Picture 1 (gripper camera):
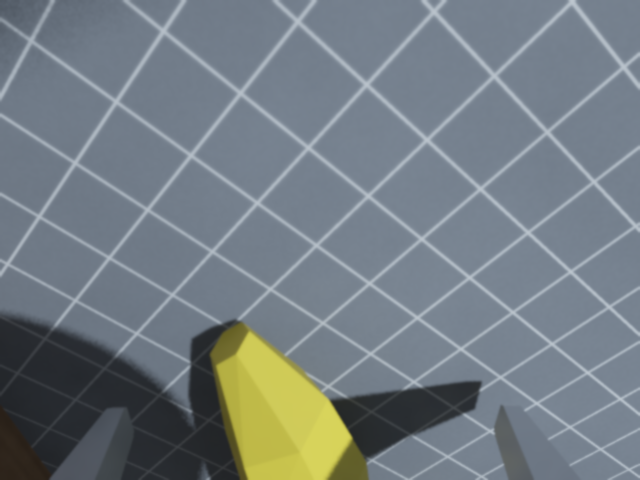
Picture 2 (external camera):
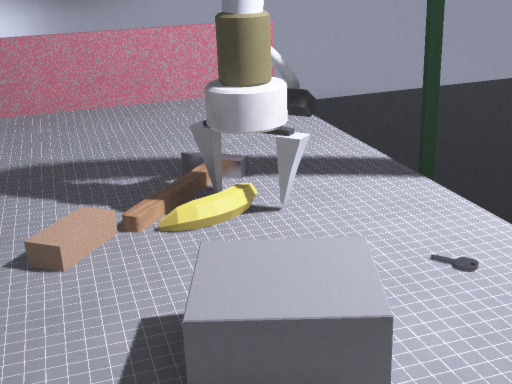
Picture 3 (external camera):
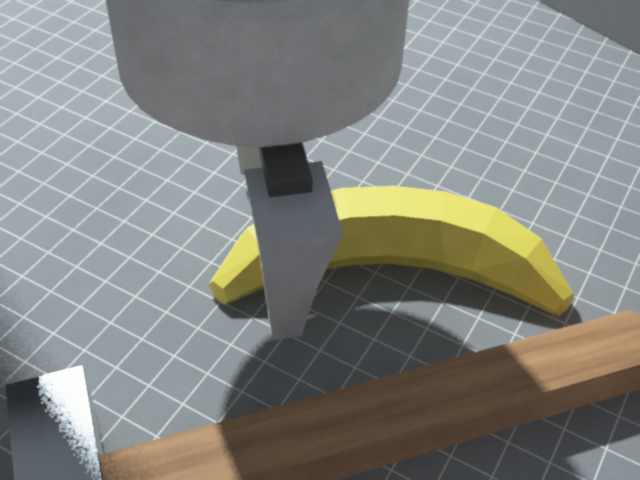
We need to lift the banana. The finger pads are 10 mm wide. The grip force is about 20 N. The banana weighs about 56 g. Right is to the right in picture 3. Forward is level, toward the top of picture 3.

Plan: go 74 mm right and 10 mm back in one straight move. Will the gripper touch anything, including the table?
Yes.
